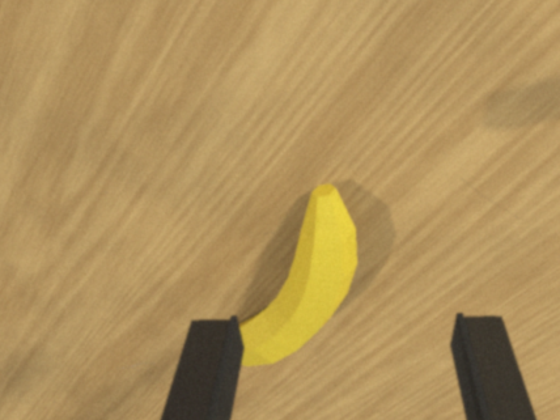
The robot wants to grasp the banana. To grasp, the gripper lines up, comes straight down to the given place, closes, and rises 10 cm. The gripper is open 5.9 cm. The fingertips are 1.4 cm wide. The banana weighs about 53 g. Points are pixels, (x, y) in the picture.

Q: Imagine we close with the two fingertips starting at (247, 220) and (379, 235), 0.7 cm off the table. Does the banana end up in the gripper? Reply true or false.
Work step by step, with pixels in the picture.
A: Way in: clear.
The fingers overlap it by 1.6 cm from their tips.
Width at the pads: 2.6 cm
Once gripped, the pads press on it about 10° from head-on.
Weight: about 53 g
Center of mass: (295, 301), 4.6 cm horizontally from the middle of where it's gripped
The pads can hold that.
Answer: true
